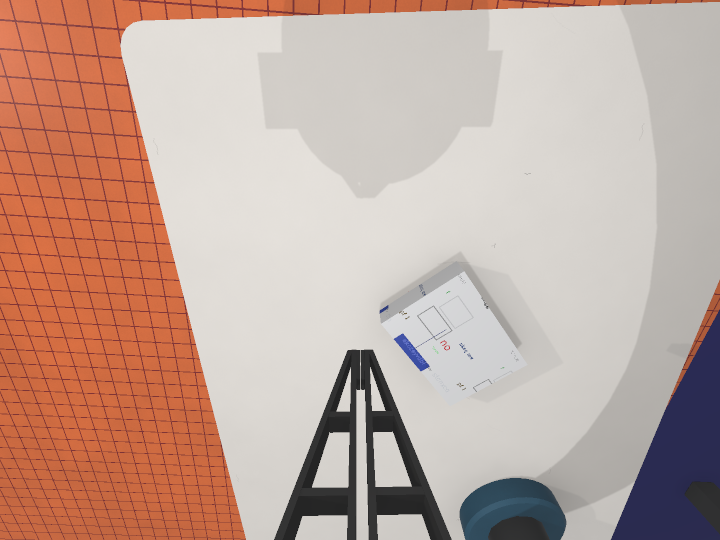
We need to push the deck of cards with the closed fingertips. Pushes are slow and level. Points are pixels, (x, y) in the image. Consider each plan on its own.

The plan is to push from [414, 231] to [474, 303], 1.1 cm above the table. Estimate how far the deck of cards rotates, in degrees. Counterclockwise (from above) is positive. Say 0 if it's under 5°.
-23

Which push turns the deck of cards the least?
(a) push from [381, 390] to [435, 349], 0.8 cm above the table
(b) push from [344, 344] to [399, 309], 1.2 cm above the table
(a)

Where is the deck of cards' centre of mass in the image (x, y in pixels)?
[453, 337]

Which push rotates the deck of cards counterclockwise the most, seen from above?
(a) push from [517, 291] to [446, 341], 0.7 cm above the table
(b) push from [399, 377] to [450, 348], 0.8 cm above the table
(b)

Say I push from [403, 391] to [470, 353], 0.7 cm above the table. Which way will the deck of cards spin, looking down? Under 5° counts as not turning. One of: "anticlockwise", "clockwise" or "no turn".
anticlockwise

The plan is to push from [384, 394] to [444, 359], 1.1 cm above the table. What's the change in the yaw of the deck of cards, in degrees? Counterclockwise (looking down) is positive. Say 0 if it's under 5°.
14

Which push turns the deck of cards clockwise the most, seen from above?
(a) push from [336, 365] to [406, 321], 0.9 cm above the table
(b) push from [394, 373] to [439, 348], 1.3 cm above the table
(a)

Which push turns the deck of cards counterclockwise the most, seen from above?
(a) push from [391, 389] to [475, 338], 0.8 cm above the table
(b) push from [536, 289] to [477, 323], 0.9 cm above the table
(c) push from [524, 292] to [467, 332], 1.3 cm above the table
(a)

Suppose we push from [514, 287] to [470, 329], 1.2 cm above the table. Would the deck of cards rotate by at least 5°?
No.

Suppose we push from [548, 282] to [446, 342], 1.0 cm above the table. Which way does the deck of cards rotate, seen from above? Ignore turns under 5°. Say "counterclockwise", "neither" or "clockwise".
neither
